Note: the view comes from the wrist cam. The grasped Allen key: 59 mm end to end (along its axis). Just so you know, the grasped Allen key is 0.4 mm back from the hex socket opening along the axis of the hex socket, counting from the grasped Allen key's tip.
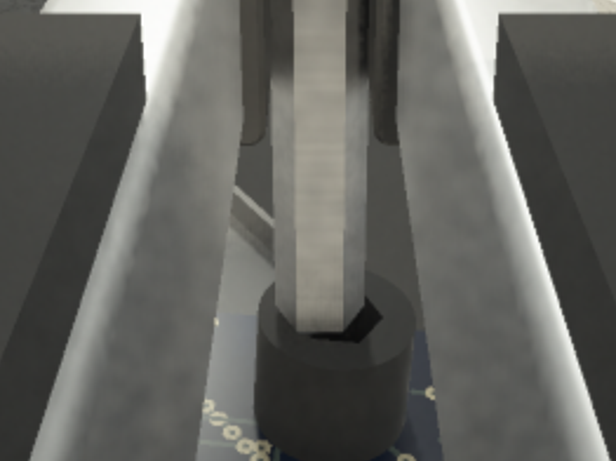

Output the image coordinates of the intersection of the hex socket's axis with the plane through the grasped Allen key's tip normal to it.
(337, 310)
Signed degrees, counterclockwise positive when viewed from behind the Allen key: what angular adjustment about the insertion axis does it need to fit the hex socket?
-4
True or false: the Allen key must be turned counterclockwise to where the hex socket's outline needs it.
False
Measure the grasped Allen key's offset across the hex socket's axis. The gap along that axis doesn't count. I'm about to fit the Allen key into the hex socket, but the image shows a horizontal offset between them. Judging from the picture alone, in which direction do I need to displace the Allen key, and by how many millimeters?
Right, 1.8 mm.
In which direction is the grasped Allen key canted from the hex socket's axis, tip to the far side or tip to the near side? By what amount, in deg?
far side, 2°
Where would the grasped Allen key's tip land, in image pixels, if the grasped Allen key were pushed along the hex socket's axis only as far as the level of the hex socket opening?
(319, 312)
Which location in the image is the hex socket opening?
(337, 313)
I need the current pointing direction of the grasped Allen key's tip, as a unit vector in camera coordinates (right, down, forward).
[0.00, 0.93, 0.37]
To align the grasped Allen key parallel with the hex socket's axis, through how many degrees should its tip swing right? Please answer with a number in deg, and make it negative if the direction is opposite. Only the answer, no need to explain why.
-3
